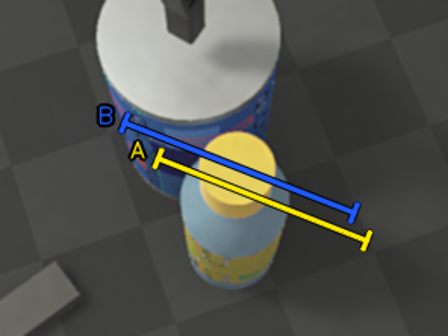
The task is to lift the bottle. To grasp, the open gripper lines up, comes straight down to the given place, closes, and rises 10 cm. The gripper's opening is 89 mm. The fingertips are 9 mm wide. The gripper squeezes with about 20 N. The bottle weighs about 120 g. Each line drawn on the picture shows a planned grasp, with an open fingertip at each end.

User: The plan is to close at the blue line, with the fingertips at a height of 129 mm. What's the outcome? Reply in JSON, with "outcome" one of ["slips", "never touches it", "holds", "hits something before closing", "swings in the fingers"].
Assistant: {"outcome": "never touches it"}
